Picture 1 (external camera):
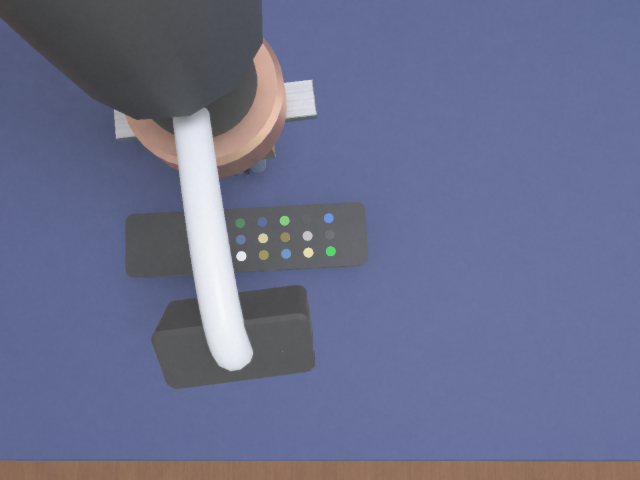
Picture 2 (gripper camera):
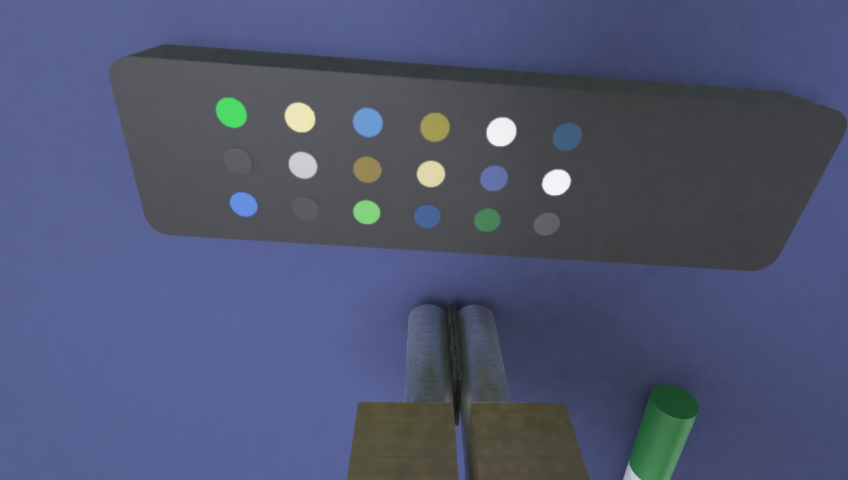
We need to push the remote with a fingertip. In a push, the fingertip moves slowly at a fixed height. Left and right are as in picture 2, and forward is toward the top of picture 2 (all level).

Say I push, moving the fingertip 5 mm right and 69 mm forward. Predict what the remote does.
It slides along with almost no turn.
